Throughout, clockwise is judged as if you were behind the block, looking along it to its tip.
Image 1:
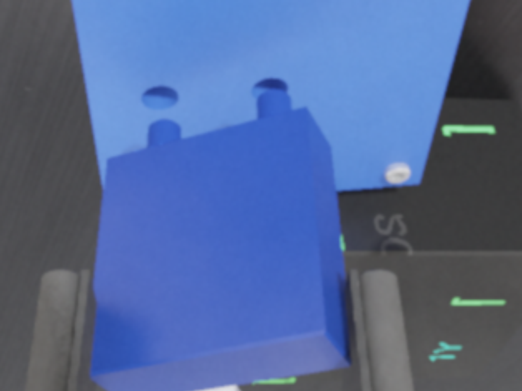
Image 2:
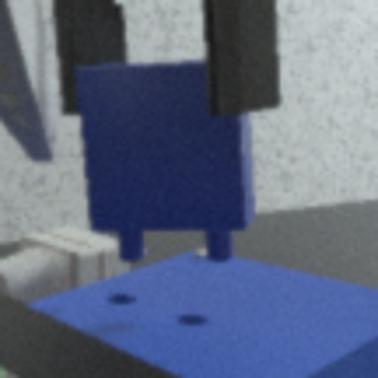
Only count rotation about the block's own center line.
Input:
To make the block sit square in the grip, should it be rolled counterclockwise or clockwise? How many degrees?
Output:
24° clockwise
